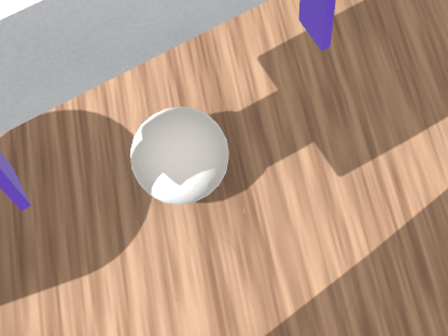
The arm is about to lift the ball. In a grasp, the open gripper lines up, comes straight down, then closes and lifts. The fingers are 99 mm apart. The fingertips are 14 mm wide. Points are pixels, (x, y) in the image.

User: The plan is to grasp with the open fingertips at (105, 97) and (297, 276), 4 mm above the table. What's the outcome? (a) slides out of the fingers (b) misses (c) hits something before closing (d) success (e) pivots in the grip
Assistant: d
